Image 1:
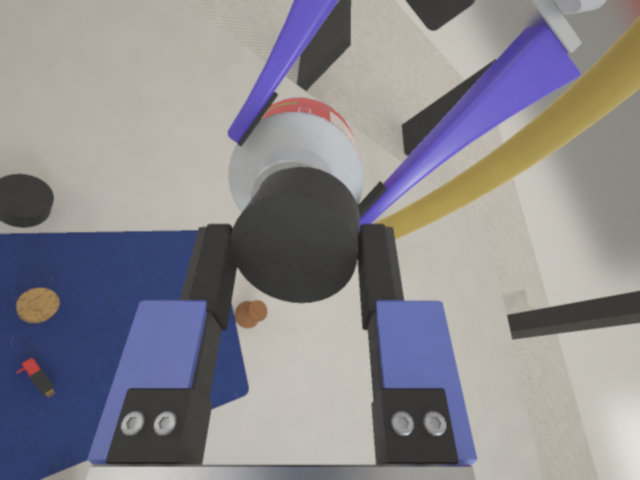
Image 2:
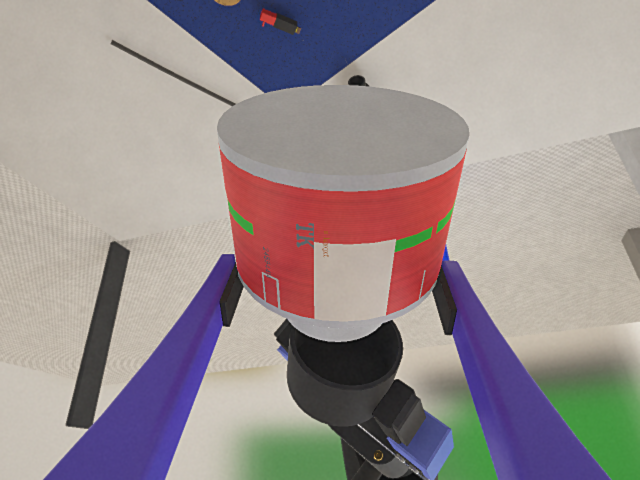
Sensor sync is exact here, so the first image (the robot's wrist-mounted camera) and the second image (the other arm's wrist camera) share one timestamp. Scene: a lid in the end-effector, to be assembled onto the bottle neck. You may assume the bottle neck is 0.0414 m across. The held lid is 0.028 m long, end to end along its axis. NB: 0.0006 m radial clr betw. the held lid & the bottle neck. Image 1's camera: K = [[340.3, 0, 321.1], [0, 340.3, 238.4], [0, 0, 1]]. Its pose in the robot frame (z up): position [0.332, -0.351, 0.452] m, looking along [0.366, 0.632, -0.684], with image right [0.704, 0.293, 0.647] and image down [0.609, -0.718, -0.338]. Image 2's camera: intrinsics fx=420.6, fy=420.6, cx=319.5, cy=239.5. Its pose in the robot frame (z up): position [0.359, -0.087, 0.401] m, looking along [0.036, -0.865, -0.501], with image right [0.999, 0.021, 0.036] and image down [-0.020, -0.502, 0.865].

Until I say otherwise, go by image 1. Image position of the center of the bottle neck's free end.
[293, 202]
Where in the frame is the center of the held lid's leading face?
[305, 218]
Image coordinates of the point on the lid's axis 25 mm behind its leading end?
[294, 249]
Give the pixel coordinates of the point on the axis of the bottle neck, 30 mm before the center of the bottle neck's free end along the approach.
[287, 235]
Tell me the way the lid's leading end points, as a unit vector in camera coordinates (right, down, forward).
[0.12, -0.51, 0.85]
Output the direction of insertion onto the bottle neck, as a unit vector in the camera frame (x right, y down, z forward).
[0.00, -0.52, 0.86]
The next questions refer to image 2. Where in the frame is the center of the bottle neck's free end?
[335, 302]
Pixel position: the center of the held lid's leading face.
[346, 337]
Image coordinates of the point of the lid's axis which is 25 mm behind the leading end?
[339, 371]
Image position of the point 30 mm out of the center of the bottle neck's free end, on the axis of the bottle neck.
[333, 352]
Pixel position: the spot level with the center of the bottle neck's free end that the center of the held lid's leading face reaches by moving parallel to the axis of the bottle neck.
[348, 310]
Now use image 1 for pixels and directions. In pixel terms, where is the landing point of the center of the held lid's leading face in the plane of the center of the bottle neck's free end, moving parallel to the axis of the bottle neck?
[307, 203]
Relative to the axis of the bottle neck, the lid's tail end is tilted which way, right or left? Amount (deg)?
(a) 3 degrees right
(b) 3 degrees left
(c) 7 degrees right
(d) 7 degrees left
d
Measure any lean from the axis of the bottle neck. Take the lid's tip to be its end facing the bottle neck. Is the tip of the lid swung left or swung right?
It's swung right.
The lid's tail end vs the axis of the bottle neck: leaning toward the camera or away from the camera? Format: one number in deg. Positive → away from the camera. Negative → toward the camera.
1
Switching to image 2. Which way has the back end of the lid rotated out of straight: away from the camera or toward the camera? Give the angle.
Away from the camera, 4°
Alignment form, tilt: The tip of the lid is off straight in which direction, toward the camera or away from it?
The tip is off straight by 4° toward the camera.
